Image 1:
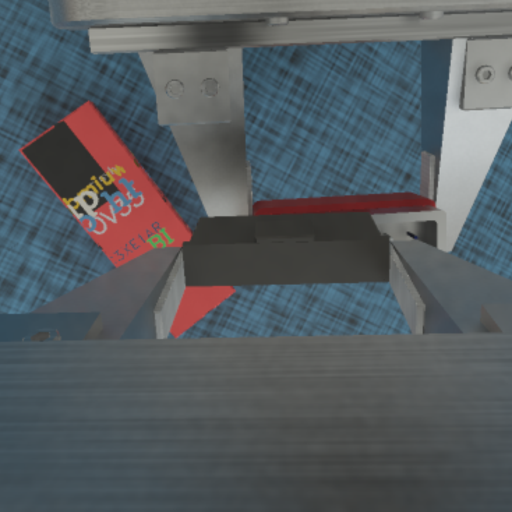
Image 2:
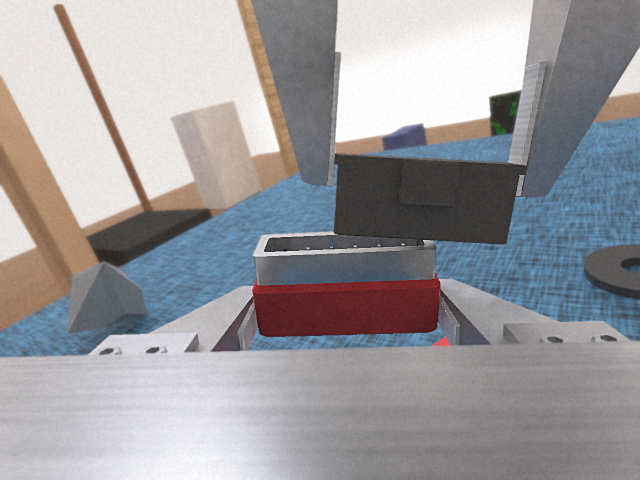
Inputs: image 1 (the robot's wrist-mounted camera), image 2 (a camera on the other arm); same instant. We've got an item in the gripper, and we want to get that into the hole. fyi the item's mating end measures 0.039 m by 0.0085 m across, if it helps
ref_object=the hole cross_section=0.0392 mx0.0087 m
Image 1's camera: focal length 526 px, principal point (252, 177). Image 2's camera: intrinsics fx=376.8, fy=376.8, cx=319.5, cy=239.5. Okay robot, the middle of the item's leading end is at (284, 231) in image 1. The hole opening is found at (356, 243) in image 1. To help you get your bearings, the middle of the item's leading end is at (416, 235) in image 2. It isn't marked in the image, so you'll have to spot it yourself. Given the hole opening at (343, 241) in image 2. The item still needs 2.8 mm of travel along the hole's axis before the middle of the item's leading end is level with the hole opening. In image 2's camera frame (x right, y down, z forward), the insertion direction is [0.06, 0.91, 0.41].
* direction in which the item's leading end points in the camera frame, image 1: [0.05, -0.26, 0.96]
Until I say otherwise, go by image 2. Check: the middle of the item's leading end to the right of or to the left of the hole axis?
right
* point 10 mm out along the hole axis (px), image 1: (367, 253)
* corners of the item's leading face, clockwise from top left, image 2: (333, 226), (492, 235), (507, 245), (333, 234)
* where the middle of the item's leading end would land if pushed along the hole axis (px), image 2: (415, 246)
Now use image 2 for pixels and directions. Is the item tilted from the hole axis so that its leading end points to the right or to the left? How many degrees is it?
5° left
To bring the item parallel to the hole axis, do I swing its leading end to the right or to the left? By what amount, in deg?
5° right
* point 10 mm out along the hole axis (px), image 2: (341, 203)
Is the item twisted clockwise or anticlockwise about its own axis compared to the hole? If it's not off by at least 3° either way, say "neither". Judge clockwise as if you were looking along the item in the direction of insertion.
neither
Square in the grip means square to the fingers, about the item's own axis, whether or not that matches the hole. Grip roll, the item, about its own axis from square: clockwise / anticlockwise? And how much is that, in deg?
0°
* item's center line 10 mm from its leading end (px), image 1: (284, 248)
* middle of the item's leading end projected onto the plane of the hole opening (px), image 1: (282, 229)
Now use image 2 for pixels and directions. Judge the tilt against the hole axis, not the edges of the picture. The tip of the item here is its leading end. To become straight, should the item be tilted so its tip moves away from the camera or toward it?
It should be tilted so its tip moves away from the camera.
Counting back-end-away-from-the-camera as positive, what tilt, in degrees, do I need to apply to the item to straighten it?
-10 degrees
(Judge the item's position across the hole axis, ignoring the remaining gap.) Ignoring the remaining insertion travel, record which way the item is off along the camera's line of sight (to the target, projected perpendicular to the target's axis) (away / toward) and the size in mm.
Toward, 3 mm
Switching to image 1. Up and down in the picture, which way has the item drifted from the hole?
Up
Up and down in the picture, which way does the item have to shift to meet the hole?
Down
